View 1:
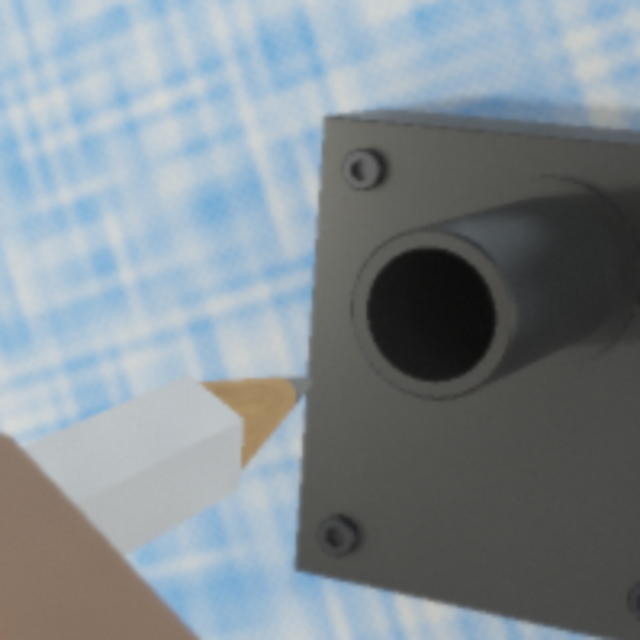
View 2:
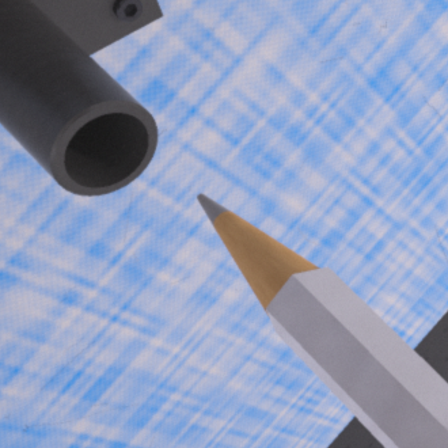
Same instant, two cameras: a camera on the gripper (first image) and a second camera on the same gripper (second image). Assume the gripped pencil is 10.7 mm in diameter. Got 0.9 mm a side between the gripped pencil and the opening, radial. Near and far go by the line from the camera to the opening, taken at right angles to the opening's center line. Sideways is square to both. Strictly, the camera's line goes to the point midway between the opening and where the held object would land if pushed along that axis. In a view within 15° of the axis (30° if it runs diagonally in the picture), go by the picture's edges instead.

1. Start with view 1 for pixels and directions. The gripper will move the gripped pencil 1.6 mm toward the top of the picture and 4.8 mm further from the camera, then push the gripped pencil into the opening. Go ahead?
Not yet. That move goes the wrong way. Swing the gripped pencil's tail end 2° toward the top of the picture, pivoting on its leading end. Move the gripped pencil 1.6 mm toward the top of the picture and 4.8 mm nearer to the camera. Then guide it straight in.
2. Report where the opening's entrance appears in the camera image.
[430, 314]
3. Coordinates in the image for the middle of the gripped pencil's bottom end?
[305, 382]
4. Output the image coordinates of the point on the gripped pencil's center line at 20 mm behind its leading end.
[203, 434]
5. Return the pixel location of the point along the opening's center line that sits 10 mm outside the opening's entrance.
[389, 330]
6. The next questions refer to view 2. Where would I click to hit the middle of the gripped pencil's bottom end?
[200, 196]
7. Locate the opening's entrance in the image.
[107, 151]
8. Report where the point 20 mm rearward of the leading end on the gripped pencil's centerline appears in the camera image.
[287, 284]
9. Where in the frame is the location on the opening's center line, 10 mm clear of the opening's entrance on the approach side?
[147, 190]
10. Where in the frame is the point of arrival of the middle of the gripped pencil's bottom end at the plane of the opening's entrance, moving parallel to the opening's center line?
[120, 120]
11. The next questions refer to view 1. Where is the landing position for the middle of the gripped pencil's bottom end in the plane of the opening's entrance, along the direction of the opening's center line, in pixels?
[391, 348]
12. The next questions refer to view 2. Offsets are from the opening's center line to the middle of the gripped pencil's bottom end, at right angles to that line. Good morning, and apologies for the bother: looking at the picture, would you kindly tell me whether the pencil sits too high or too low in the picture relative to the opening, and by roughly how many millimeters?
Too high, by 4.3 mm
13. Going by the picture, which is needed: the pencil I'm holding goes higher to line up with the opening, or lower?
lower
